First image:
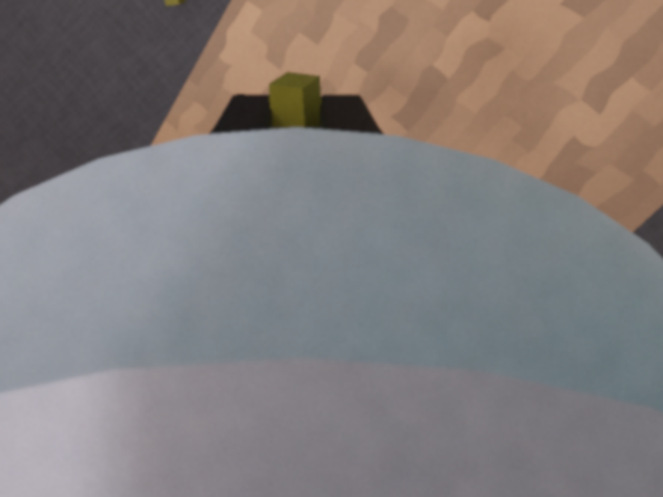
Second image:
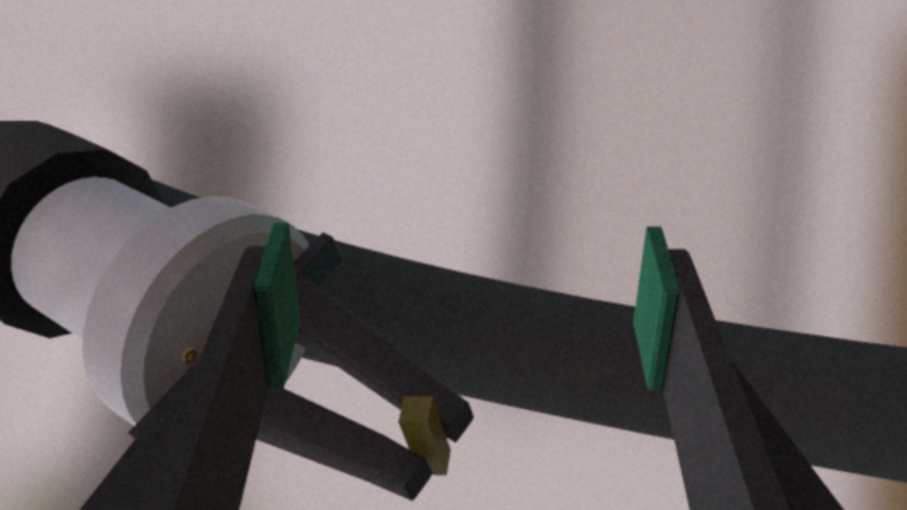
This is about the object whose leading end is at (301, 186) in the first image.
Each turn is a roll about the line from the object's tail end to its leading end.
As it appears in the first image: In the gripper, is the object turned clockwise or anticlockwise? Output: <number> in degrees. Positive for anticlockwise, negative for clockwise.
-29
